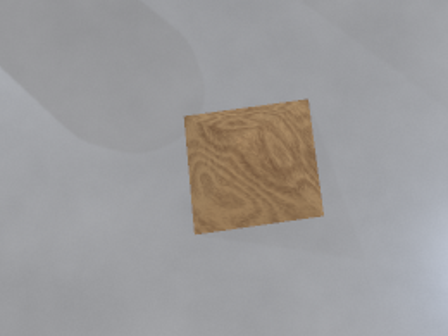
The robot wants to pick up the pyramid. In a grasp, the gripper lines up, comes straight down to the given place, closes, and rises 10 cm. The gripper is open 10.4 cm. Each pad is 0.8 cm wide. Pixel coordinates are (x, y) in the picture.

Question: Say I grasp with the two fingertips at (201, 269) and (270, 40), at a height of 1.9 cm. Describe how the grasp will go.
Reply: It slips out of the fingers as they lift.
